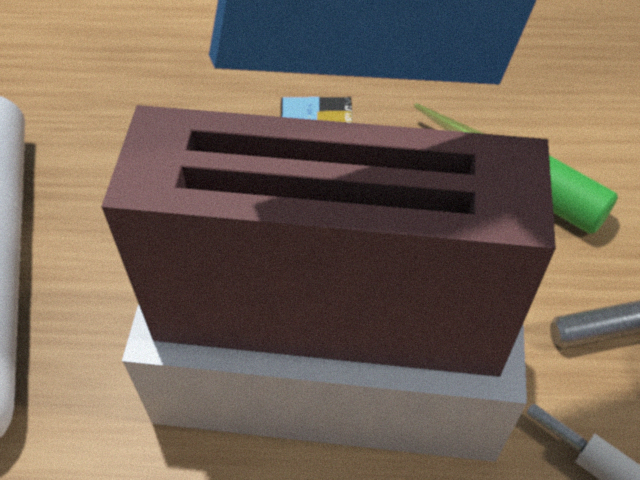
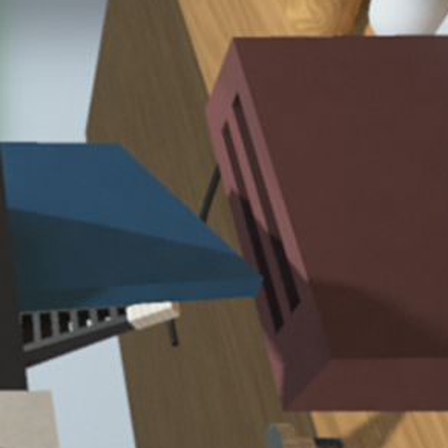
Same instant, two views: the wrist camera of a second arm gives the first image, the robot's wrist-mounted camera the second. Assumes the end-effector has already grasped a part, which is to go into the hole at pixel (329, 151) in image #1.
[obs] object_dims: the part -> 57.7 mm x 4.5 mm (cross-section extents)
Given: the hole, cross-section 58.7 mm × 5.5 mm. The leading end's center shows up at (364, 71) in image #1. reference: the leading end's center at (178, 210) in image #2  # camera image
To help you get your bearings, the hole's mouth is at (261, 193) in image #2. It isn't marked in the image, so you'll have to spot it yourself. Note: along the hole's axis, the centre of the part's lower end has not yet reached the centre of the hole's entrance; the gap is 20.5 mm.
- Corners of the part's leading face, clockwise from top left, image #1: (208, 55), (488, 73), (499, 85), (214, 69)
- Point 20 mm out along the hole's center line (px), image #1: (330, 78)
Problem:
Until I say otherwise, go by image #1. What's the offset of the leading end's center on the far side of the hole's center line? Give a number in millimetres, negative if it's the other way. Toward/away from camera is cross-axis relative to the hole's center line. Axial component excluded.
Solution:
+1.6
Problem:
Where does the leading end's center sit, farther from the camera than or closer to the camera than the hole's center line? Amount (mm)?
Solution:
Farther, 1.6 mm
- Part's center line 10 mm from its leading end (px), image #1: (379, 21)
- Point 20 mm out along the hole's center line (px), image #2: (174, 193)
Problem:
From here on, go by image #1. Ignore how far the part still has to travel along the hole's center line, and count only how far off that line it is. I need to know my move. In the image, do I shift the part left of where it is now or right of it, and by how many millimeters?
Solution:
Left of it, 6.1 mm
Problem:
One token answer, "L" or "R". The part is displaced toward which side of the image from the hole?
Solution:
R
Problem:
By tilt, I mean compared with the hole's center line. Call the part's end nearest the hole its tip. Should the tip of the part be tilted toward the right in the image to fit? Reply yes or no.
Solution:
yes
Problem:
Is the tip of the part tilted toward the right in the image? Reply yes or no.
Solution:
no
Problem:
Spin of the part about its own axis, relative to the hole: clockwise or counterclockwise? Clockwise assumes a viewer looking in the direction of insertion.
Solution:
Counterclockwise
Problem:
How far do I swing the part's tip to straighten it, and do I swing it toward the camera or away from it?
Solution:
16°, away from the camera
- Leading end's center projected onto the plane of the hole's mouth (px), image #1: (359, 146)
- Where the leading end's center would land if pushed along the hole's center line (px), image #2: (270, 209)
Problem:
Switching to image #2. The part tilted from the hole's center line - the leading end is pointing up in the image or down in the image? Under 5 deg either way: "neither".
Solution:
neither
